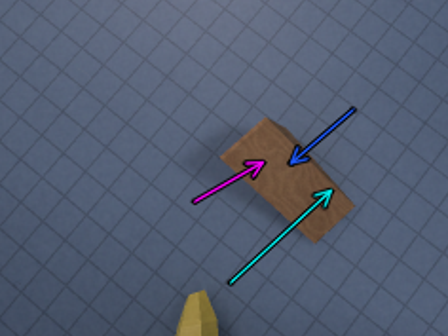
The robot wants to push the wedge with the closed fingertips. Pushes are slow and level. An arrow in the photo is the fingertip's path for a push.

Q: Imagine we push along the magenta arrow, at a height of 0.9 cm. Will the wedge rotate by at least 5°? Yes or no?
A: Yes

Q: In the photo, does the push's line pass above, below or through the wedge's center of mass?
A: Above it

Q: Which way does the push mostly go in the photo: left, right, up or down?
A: right
